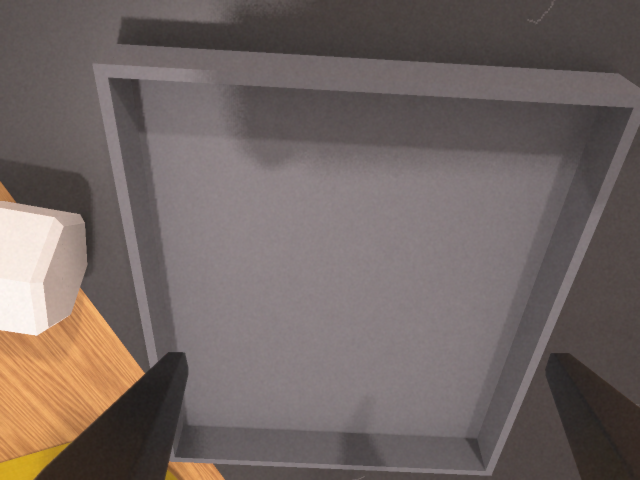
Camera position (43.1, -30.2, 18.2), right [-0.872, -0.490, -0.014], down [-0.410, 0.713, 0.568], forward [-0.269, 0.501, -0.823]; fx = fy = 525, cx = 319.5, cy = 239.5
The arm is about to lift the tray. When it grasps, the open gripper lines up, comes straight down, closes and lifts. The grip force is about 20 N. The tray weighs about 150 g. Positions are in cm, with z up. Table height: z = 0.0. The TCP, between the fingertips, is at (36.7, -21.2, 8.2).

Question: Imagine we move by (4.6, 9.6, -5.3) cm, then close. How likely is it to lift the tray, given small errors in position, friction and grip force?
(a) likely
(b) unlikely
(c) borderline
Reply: b

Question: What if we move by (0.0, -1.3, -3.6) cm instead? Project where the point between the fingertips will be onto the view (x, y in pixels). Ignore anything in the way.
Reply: (381, 250)

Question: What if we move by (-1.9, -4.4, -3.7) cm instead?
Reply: (491, 201)

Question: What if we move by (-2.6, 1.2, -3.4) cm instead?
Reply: (405, 335)

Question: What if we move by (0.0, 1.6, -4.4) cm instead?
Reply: (335, 294)

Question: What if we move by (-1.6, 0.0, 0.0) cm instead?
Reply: (415, 381)

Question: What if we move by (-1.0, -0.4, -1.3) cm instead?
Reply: (398, 330)

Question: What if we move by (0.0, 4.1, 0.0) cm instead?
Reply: (296, 439)

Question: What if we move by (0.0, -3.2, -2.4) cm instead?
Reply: (422, 227)
